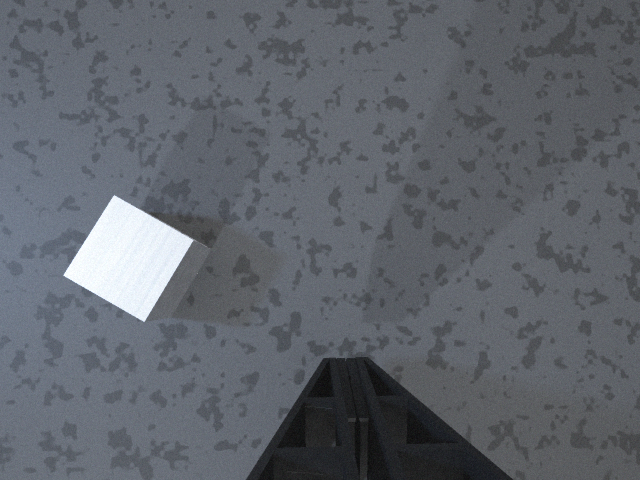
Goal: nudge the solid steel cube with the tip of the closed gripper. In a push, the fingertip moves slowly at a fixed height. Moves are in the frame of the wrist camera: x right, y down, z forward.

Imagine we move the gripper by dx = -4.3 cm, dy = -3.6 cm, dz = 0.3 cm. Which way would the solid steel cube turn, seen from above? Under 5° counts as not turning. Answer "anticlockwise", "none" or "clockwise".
anticlockwise

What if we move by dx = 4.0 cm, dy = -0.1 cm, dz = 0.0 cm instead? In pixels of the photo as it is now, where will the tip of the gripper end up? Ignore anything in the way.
(497, 381)

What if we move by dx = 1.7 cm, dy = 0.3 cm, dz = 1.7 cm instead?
(399, 376)
